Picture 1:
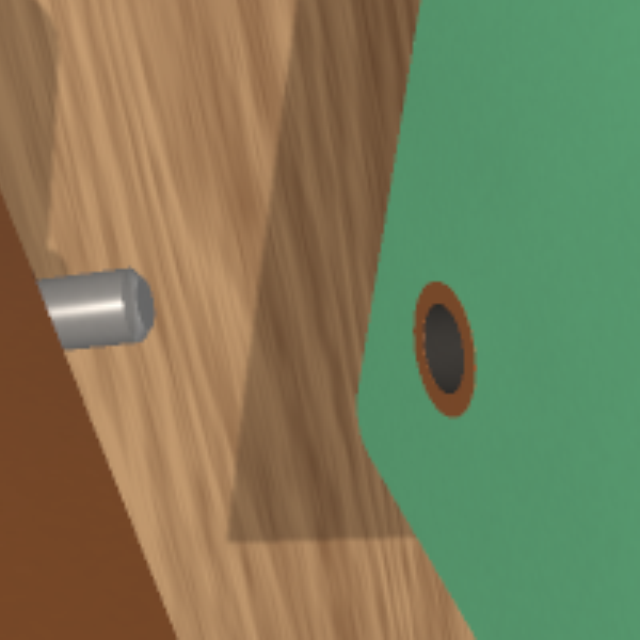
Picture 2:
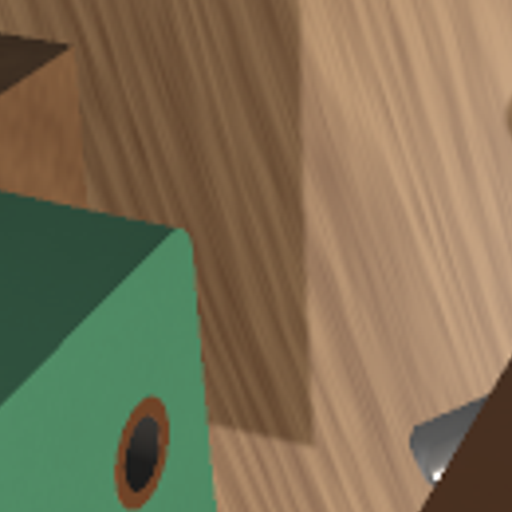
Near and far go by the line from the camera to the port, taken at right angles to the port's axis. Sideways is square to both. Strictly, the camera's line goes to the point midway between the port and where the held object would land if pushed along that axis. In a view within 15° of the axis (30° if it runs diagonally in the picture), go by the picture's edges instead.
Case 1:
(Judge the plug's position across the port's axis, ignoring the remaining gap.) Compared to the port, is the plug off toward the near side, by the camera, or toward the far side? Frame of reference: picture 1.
Toward the far side, 5.3 mm.

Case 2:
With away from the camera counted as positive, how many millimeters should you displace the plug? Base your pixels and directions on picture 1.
-5.3 mm

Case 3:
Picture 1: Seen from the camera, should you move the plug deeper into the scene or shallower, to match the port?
Shallower

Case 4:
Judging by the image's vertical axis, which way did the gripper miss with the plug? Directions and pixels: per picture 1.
Up

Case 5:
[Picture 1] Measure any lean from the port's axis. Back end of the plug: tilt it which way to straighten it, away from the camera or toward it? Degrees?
Toward the camera, 34°

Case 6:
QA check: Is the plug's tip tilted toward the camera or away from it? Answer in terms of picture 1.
The tip is tilted 34° toward the camera.

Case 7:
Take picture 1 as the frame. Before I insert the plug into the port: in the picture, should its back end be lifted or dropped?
Lifted

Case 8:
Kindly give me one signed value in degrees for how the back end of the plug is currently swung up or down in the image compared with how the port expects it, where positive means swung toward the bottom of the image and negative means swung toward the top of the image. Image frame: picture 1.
+5°
